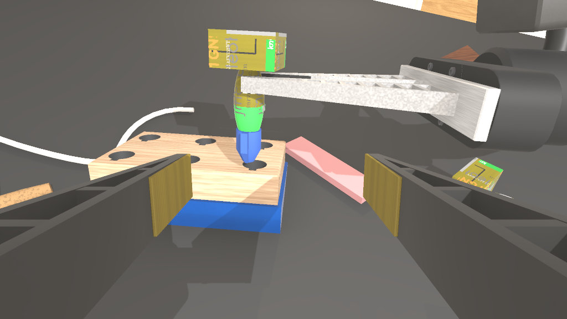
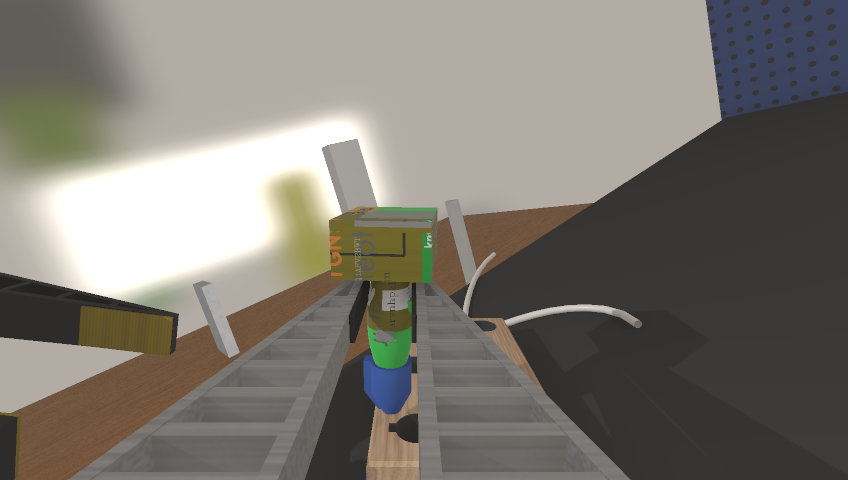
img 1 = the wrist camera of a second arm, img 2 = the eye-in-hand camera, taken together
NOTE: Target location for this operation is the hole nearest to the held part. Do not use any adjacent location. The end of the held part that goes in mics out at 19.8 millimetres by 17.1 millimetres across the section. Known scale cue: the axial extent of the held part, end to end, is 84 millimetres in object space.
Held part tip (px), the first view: (248, 160)
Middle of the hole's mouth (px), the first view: (254, 164)
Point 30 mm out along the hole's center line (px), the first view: (255, 124)
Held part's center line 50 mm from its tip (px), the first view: (249, 88)
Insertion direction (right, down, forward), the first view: [-0.05, 0.93, 0.35]
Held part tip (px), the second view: (391, 408)
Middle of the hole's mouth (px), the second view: (416, 427)
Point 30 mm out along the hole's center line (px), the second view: (416, 361)
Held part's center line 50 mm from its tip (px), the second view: (390, 296)
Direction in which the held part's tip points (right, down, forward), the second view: [0.00, 0.98, 0.18]
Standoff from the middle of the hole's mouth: 7 mm
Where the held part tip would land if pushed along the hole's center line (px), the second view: (391, 422)
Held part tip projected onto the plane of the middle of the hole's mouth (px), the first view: (248, 169)
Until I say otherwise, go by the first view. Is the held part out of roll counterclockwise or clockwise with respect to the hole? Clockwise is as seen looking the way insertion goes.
Clockwise
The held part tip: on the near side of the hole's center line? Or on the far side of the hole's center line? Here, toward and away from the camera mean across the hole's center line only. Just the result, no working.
Near side
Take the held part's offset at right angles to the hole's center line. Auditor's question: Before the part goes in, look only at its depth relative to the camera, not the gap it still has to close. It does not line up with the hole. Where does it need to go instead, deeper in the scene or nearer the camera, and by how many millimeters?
Deeper in the scene, 10 mm
